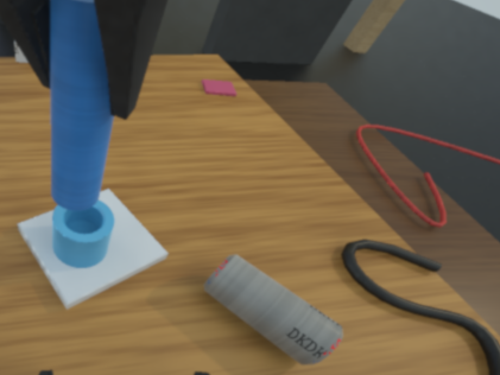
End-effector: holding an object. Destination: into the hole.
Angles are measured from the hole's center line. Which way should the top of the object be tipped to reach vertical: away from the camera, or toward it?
away

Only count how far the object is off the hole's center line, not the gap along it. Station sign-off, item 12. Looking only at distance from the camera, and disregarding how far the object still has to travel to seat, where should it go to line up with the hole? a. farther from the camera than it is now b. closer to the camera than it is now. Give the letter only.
a

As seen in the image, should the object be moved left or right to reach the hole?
Right

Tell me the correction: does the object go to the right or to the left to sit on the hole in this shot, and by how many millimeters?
To the right, 5 millimeters

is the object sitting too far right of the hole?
no
